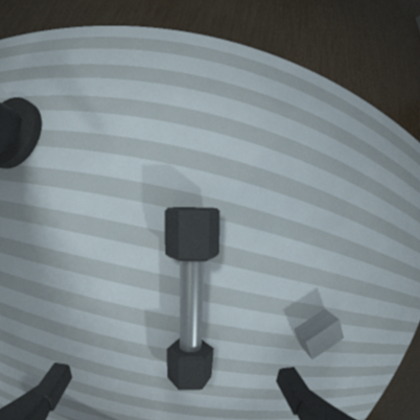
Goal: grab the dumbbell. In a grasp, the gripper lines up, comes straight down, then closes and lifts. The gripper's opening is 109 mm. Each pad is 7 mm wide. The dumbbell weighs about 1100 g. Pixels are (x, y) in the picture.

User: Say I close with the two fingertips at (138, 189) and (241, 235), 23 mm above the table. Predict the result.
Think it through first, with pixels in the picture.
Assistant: Way in: clear.
The fingers overlap it by 22 mm from their tips.
They meet a corner or a slope.
That's too steep for friction to hold.
Answer: It slips out as the fingers close.
